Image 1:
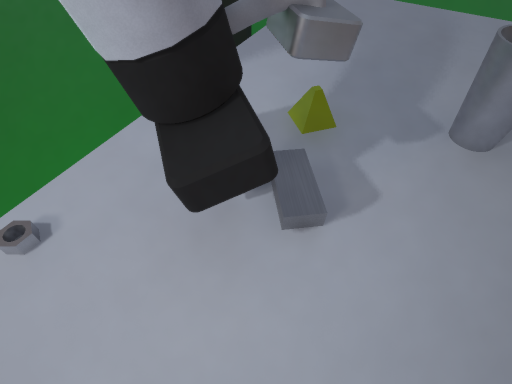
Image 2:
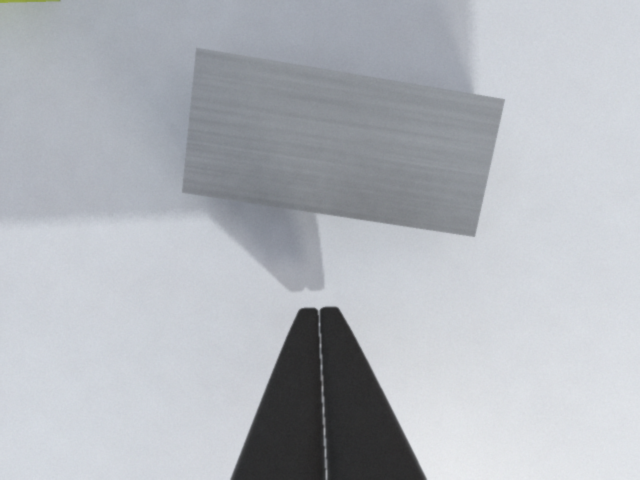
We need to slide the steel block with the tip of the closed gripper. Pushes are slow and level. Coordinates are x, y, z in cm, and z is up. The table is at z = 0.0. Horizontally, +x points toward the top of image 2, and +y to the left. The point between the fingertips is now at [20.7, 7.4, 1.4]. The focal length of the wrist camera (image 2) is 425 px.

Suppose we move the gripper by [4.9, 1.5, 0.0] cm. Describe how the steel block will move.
It slides, and turns clockwise by about 25° (seen from above).
